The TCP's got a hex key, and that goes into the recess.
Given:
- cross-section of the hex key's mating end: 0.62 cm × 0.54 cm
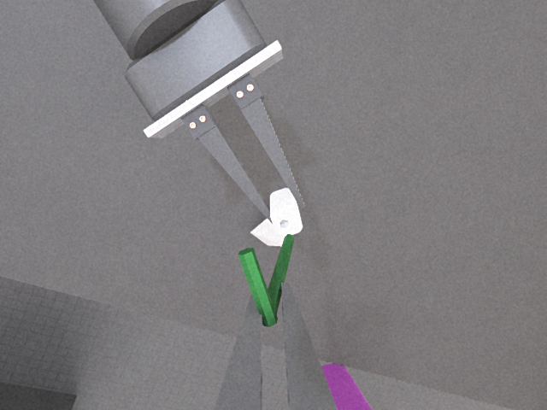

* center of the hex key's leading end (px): (289, 238)
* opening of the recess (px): (284, 224)
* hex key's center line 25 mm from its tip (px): (284, 255)
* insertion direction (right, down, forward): [-0.02, -0.38, 0.93]
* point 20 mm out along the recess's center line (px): (286, 238)
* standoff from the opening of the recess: 17.4 mm
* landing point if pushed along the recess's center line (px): (287, 225)
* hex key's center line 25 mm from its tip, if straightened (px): (292, 260)
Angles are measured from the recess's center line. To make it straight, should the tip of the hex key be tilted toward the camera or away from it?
The tip should be tilted 6.7° toward the camera.
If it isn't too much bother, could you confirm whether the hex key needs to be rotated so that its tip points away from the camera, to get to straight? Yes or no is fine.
No
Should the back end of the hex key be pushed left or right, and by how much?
Right, 8.9°
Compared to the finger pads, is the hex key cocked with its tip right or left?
right
